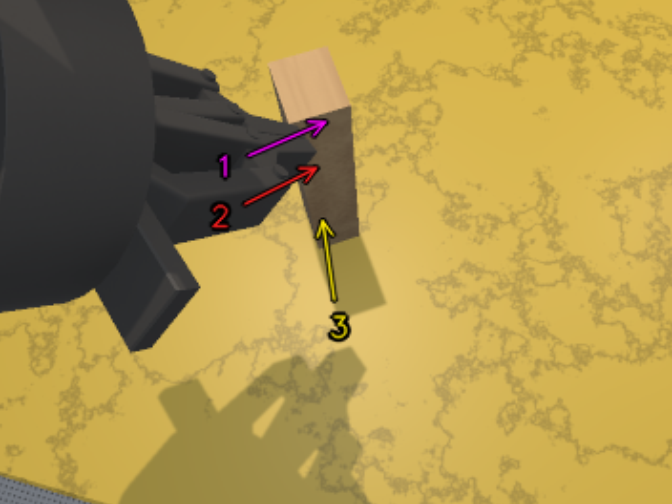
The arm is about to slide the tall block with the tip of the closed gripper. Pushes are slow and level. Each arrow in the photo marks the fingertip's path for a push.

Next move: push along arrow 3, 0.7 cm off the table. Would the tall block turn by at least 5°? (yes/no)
yes
